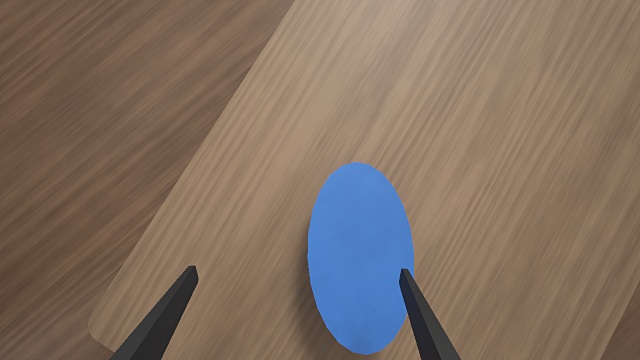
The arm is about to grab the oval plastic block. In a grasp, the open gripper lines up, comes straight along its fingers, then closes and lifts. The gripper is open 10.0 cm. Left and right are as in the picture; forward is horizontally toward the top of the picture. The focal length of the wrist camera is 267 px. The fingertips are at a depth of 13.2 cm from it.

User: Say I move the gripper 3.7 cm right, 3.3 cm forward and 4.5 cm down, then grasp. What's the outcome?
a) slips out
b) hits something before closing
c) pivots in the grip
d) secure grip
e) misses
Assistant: d

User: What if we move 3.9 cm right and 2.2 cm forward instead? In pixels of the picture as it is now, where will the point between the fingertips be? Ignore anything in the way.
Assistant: (376, 228)

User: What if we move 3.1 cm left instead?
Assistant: (235, 273)

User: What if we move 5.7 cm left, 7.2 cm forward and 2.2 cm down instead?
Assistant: (205, 139)

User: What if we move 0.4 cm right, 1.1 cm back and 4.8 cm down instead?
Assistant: (309, 270)
